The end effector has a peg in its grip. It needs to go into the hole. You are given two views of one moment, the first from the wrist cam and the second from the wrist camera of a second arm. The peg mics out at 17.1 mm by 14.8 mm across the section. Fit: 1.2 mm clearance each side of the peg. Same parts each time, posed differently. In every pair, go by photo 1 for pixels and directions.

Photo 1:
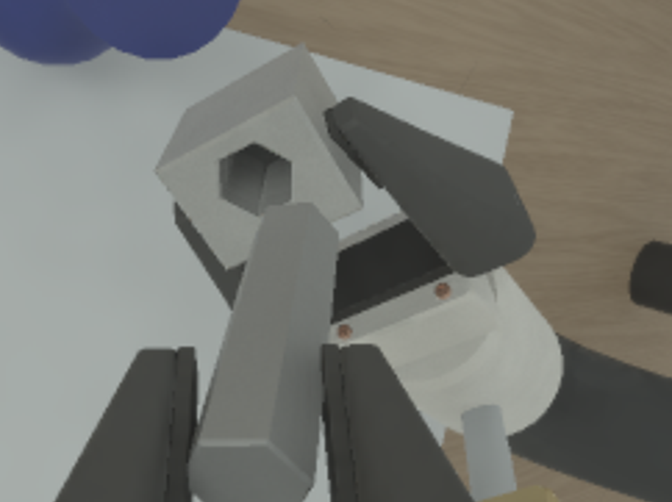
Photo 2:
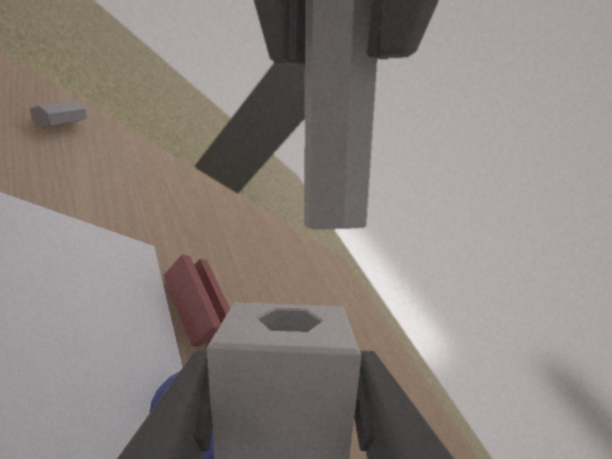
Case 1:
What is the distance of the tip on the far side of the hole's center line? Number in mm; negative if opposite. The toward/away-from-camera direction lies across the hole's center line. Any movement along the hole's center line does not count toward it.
-5
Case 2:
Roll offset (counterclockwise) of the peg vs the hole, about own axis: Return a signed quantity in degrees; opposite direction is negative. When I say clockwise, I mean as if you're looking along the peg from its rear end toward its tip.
-20
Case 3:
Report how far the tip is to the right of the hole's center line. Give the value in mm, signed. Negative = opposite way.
10
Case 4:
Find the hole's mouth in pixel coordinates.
(255, 181)
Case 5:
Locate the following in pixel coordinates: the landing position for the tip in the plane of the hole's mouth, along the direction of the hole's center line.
(302, 171)
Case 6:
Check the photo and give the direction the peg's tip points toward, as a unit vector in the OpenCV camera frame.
[0.18, -0.50, 0.85]

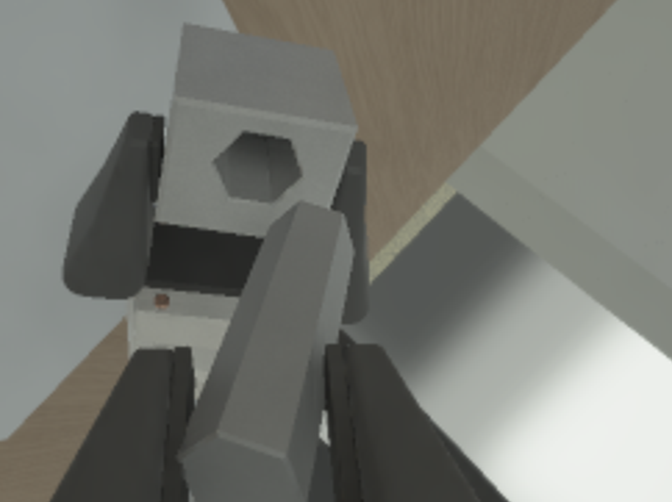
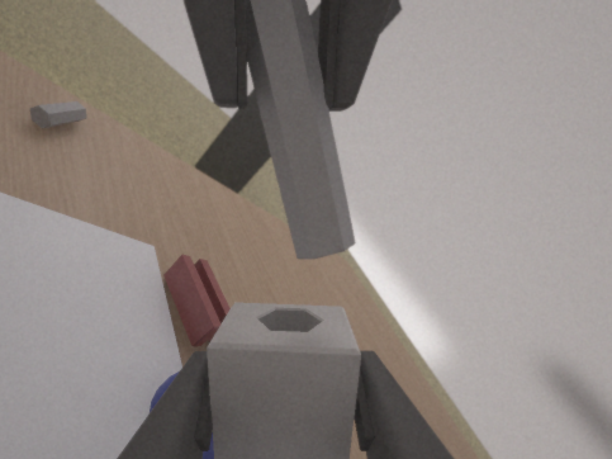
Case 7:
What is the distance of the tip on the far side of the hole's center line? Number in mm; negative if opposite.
3
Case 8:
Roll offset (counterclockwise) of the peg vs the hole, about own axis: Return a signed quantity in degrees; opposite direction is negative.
0
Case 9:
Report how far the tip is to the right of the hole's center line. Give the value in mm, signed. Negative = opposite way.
9
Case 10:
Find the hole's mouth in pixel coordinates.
(258, 170)
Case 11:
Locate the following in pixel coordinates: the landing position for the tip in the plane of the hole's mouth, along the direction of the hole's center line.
(302, 177)
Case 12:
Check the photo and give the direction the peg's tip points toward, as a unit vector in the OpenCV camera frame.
[0.24, -0.49, 0.84]
